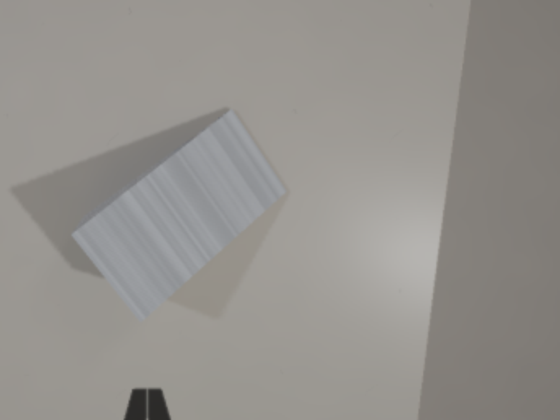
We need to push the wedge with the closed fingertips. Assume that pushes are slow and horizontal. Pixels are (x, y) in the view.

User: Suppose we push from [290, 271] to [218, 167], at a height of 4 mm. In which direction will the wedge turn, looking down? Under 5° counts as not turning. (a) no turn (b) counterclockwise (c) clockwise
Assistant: b
